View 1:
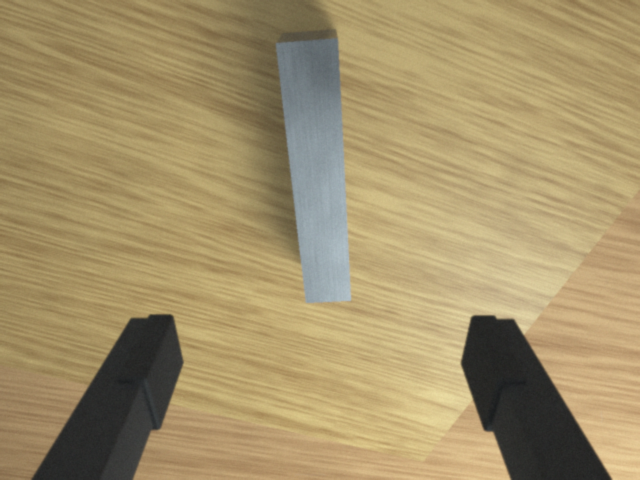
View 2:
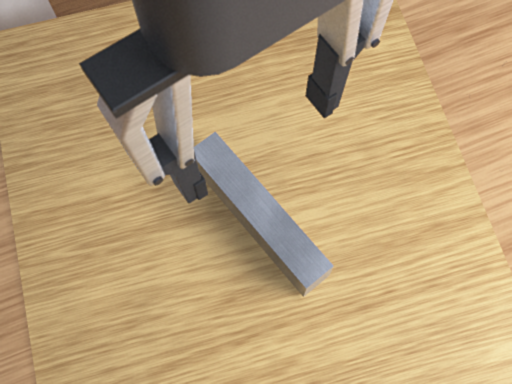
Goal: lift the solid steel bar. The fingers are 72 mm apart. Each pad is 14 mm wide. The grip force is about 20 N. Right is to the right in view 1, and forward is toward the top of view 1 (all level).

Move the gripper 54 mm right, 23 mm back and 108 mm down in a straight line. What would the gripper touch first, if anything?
The solid steel bar
